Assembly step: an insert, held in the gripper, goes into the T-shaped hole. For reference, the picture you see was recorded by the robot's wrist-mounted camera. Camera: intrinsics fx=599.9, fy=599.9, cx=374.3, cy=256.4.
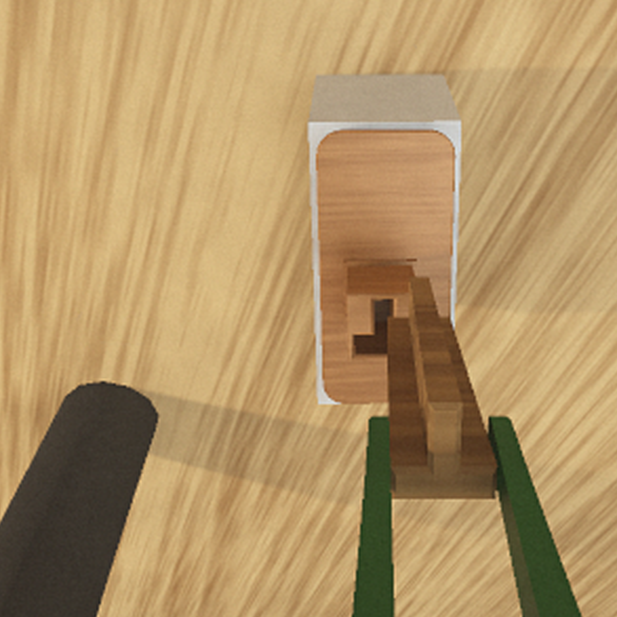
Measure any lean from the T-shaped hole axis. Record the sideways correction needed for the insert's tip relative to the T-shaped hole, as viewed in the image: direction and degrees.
Left, 2°
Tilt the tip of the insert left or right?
Left
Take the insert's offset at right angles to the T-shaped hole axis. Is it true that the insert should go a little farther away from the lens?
Yes
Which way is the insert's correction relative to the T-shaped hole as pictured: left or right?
Left
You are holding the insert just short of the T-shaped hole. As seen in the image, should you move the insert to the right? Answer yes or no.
No
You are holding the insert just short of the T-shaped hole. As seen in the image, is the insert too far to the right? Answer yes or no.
Yes
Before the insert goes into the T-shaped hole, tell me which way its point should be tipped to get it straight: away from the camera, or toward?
Toward
